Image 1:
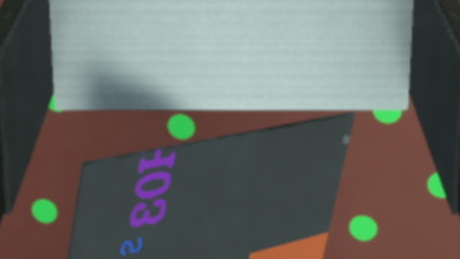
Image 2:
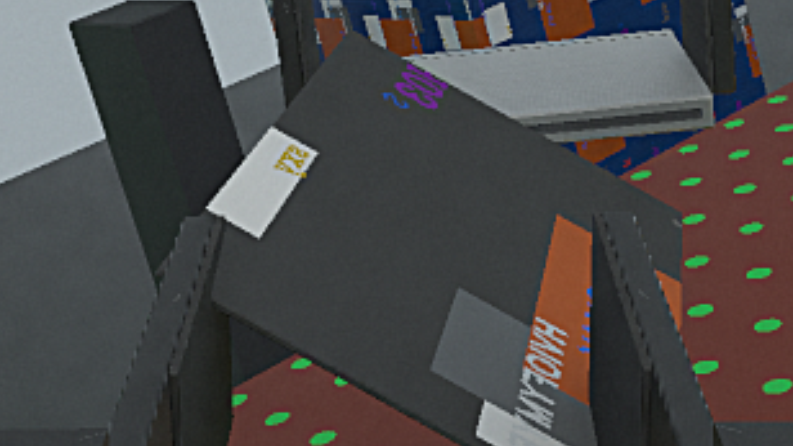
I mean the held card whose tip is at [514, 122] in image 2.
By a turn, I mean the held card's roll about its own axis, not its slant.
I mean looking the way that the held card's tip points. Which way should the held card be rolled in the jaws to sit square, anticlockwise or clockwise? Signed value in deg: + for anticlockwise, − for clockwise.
+28.0
